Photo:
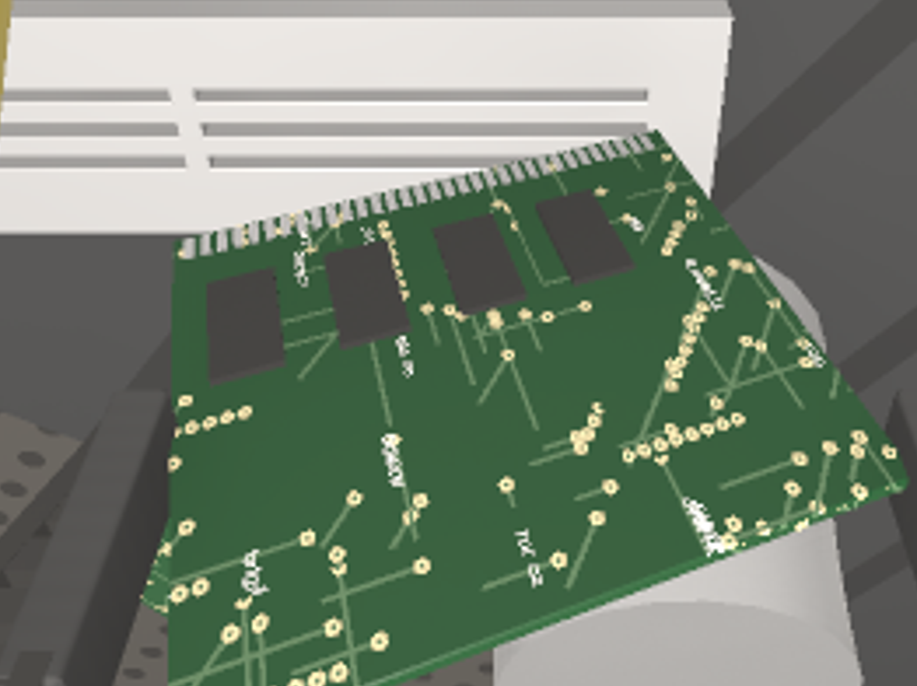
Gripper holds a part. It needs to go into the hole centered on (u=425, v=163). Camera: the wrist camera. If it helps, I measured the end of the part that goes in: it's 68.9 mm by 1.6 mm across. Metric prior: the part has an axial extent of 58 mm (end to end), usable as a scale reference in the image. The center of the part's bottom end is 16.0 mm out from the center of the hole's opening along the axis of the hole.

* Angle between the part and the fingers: 19.1 deg
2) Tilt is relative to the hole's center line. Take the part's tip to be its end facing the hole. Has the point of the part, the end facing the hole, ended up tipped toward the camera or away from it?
Away from it
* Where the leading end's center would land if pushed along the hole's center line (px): (443, 110)
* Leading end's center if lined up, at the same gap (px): (414, 240)
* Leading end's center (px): (433, 184)
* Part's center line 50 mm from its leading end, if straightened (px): (383, 571)
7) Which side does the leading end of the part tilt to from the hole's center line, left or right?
Left
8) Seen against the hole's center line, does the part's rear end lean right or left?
Right
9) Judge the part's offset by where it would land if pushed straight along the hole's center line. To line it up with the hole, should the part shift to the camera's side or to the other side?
the other side
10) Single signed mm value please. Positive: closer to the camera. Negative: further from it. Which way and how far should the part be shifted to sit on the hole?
-11
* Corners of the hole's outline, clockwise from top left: (210, 157), (640, 157), (639, 169), (212, 169)
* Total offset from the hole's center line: 11 mm
